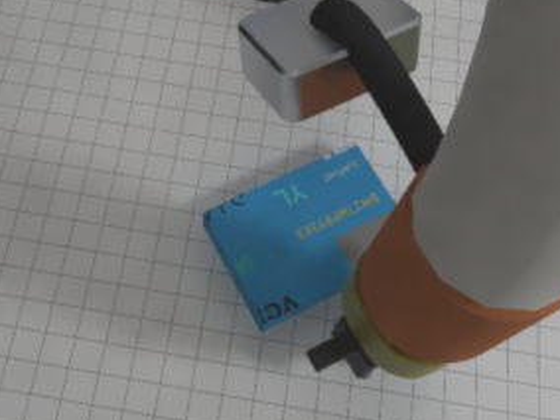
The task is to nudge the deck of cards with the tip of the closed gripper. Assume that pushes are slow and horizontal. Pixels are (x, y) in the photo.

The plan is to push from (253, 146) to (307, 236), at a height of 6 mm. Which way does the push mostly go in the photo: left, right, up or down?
down

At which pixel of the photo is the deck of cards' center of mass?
(309, 234)

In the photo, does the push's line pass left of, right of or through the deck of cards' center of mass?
Through it

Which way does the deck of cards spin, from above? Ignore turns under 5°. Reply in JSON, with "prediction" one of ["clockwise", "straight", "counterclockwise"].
{"prediction": "straight"}
